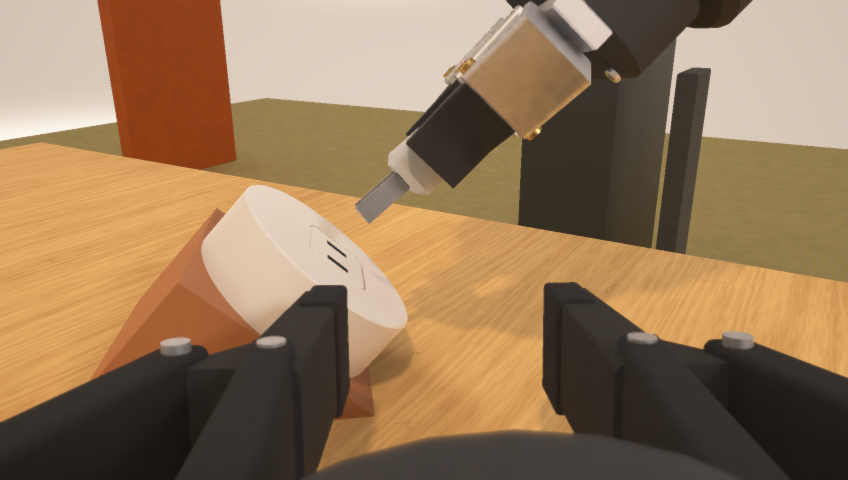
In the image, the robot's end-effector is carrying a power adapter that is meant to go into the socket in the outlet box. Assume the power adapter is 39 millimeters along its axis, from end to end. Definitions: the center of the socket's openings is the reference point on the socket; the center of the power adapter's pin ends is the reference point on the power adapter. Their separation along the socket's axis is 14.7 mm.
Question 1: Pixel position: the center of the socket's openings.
[337, 256]
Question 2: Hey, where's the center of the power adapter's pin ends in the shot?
[361, 214]
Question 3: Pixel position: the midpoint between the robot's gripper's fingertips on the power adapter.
[427, 158]
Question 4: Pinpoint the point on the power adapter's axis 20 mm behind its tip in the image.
[410, 171]
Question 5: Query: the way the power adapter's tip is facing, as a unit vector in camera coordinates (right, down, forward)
[-0.75, 0.66, 0.00]
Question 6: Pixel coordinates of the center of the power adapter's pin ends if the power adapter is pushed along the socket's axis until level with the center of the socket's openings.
[330, 248]
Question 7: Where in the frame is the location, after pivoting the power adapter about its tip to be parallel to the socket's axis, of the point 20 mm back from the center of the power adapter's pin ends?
[404, 165]
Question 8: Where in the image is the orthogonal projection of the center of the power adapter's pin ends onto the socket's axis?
[368, 221]
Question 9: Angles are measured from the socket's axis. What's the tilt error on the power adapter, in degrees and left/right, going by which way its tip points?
7° left
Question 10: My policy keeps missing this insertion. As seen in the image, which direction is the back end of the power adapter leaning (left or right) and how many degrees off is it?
Right, 7 degrees
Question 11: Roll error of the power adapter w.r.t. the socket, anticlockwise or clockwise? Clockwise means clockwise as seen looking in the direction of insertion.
clockwise
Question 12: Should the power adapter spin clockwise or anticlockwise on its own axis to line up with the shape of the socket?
anticlockwise
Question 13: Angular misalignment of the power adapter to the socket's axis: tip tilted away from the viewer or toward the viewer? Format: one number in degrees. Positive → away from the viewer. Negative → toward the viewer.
-8
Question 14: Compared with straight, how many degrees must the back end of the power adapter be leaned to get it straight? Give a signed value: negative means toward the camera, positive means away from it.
-8°
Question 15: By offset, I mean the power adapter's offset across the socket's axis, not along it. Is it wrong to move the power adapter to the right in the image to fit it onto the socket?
No
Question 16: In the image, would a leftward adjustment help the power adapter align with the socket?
No
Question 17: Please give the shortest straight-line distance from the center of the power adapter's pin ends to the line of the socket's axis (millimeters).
3 mm
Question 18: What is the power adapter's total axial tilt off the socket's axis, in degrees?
11°
